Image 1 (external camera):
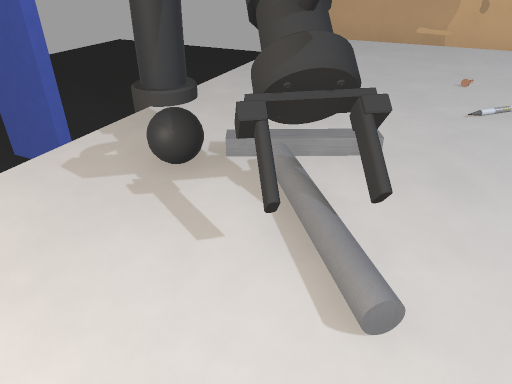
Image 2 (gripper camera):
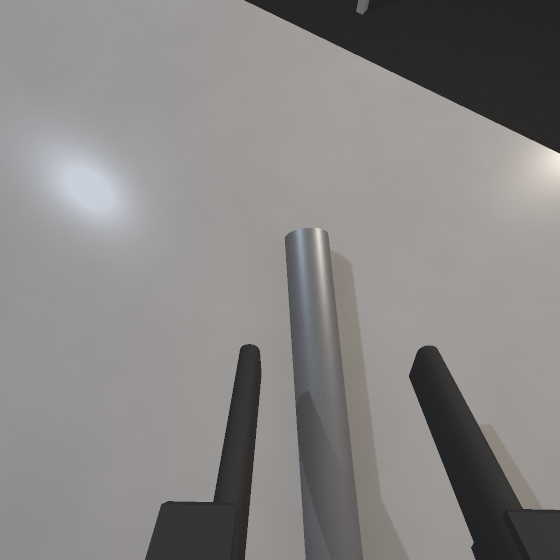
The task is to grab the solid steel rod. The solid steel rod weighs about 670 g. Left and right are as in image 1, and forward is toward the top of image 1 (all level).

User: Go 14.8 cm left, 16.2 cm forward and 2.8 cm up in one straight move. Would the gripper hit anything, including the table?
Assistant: No.
